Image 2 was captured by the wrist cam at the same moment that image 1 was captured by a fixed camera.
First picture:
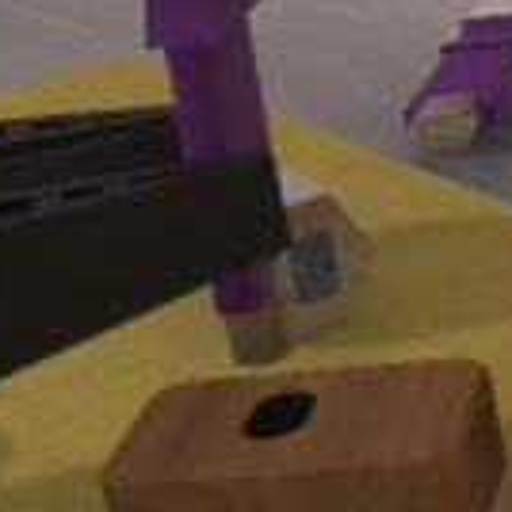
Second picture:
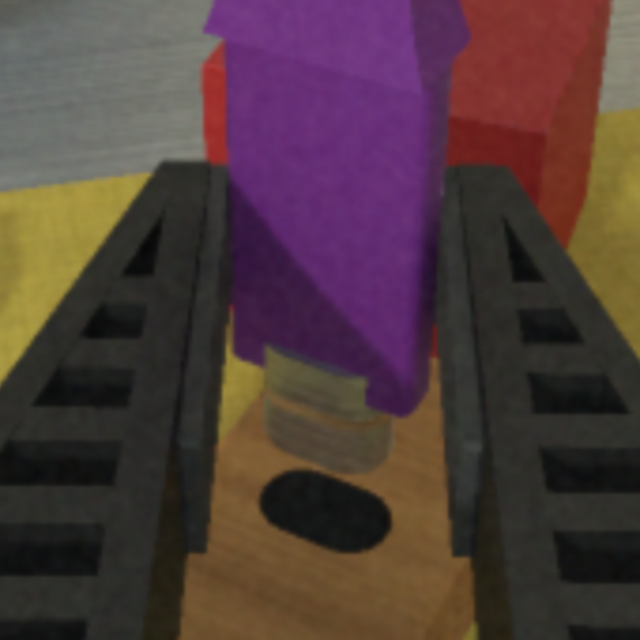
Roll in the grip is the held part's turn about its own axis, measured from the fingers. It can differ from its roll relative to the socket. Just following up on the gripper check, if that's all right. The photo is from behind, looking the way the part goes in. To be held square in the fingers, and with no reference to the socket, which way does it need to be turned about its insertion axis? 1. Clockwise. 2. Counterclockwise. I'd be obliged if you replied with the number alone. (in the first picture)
2

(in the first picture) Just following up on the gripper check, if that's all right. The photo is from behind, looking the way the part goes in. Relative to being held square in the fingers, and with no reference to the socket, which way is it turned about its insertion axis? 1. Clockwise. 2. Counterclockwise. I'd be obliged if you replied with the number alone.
1
